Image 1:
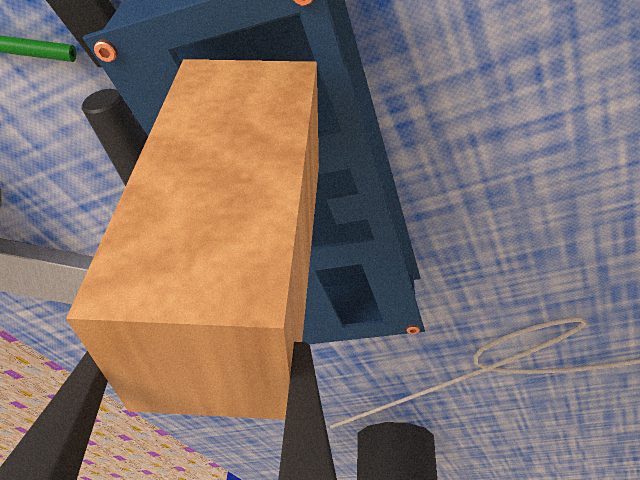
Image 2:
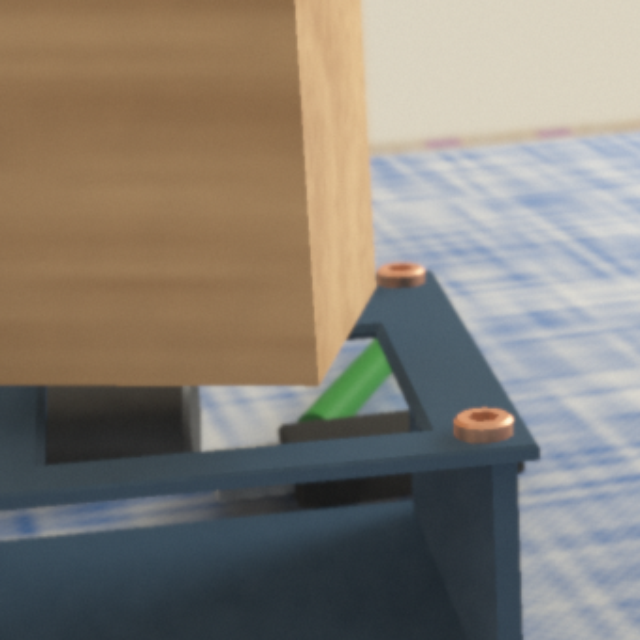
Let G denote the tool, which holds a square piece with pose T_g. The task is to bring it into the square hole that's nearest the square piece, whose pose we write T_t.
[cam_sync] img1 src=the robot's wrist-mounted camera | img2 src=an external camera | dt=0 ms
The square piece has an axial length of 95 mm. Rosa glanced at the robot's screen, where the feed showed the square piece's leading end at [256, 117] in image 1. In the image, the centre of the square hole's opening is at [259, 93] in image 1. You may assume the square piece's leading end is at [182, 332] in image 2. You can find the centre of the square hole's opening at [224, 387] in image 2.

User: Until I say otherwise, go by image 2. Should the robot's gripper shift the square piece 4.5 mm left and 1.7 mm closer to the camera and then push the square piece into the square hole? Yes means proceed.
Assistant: No. That move goes the wrong way. Turn the square piece 16.6° counterclockwise, as seen from its rear end. Shift the square piece 4.5 mm right and 1.7 mm closer to the camera. Then guide it straight in.

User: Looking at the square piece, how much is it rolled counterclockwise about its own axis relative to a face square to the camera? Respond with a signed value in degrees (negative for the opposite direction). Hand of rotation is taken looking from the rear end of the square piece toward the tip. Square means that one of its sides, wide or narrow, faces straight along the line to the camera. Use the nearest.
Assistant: -15.0

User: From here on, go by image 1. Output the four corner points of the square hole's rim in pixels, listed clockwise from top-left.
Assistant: [172, 51], [298, 15], [338, 130], [228, 154]

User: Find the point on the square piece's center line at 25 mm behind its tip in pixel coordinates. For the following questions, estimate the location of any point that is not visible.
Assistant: [245, 165]

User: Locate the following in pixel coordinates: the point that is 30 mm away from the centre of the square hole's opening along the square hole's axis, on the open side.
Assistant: [245, 148]

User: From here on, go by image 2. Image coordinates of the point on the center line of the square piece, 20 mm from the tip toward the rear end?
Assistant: [168, 172]

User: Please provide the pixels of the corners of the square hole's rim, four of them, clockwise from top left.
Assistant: [46, 351], [375, 325], [424, 428], [43, 462]

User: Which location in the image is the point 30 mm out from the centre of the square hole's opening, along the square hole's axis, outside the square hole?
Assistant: [205, 147]

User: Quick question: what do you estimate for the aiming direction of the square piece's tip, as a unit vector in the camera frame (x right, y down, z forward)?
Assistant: [0.01, 0.94, 0.34]

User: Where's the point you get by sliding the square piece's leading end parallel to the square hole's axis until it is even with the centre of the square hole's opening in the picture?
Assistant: [187, 386]

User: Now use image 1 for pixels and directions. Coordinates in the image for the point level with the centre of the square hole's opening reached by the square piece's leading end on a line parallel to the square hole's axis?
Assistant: [259, 105]
